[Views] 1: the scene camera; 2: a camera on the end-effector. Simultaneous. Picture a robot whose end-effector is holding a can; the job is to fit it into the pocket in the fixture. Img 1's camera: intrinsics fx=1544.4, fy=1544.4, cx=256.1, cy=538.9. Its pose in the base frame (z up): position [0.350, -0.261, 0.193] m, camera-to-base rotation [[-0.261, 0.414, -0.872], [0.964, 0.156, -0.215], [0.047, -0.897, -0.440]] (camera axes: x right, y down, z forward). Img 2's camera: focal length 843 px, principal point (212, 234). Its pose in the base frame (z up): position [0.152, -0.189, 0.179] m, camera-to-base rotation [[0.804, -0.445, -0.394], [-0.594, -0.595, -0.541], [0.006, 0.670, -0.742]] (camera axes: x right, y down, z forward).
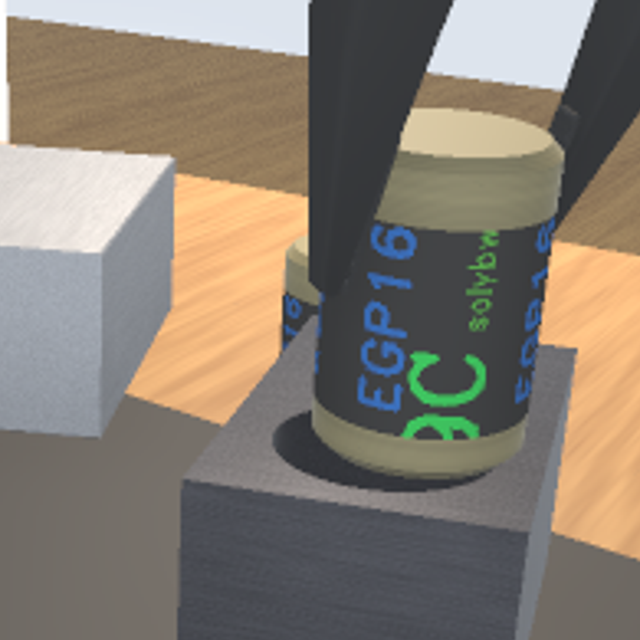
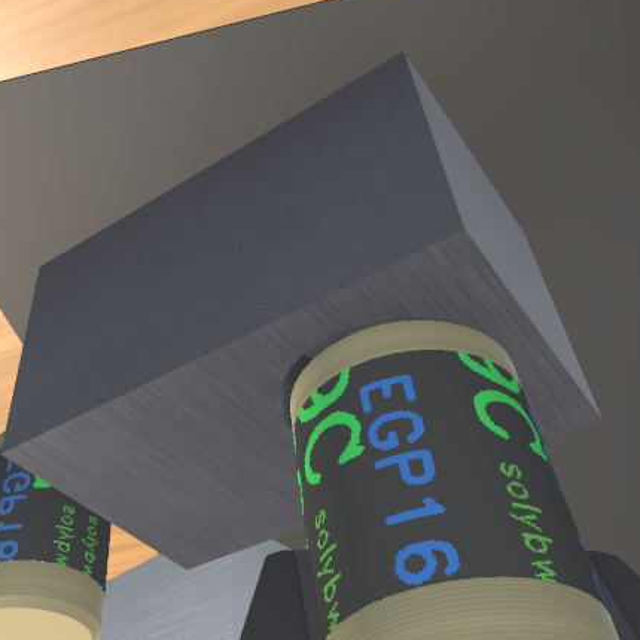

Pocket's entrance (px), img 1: (384, 445)
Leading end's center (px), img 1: (416, 437)
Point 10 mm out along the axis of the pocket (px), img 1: (389, 390)
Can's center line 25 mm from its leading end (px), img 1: (431, 293)
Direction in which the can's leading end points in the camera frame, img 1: [-0.05, 0.88, 0.47]
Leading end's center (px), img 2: (399, 387)
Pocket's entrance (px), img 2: (393, 395)
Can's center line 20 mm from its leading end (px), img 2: (426, 499)
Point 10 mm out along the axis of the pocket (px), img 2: (404, 446)
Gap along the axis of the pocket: 3.6 mm
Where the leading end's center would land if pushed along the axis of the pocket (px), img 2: (395, 370)
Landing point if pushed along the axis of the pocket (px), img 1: (414, 457)
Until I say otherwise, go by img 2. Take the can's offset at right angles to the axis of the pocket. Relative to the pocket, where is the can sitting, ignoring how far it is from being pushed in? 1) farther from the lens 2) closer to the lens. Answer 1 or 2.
2
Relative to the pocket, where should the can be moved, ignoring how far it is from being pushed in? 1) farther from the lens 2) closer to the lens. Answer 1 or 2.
1
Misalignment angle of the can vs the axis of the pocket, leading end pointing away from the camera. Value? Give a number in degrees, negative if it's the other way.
1
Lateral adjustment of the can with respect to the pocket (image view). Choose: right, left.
Left
